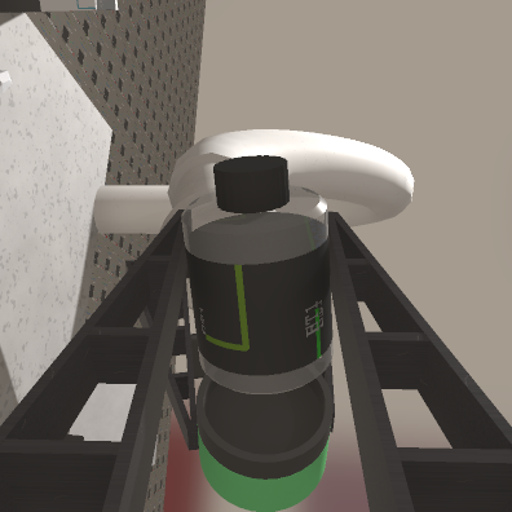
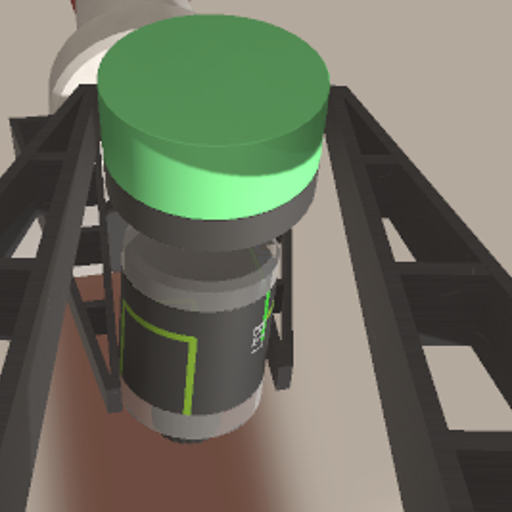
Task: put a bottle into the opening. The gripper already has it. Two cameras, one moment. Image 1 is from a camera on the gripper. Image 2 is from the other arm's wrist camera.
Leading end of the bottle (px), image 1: (266, 355)
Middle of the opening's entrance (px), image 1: (264, 398)
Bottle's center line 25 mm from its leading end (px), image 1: (260, 287)
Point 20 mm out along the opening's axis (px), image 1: (265, 361)
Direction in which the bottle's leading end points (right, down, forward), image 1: [0.09, 0.95, 0.29]
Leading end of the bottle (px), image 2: (201, 237)
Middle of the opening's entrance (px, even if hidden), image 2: (210, 172)
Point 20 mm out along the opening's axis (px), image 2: (208, 229)
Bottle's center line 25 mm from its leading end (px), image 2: (195, 310)
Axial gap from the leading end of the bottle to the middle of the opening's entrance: 32.3 mm
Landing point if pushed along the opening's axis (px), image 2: (203, 149)
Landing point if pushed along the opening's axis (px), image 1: (264, 418)
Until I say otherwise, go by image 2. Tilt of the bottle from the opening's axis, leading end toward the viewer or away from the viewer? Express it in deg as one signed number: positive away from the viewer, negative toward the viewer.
+14
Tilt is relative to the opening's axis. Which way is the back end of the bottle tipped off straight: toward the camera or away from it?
The back end is tipped toward the camera.
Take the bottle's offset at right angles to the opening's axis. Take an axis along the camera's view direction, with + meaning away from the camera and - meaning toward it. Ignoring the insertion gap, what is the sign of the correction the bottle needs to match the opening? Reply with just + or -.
-
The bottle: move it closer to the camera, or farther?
Closer
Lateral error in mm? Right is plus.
-1.8 mm
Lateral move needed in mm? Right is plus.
1.8 mm
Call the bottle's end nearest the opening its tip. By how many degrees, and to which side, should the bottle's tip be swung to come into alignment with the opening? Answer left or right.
3 degrees, left
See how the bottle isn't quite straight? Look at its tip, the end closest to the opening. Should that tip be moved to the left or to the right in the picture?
Left
